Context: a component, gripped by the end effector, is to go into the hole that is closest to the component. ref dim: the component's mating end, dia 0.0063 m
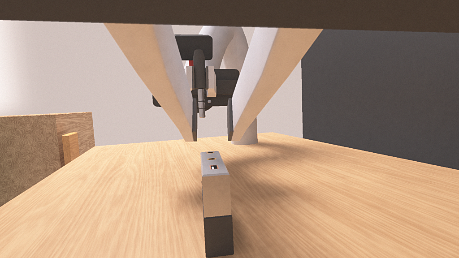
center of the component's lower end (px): [202, 117]
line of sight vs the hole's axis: 79.7 deg
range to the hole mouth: 27.5 cm
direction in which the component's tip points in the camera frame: [0.05, 1.00, 0.07]
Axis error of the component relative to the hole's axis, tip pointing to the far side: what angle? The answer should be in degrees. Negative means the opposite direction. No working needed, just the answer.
-1.0
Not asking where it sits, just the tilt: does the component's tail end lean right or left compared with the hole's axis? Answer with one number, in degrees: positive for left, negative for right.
0.1
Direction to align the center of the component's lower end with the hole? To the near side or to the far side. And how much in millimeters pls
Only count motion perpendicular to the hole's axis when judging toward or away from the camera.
Unclear from this view: somewhere between 18.0 mm to the near side and 6.0 mm to the far side. A closer look or another angle would help.
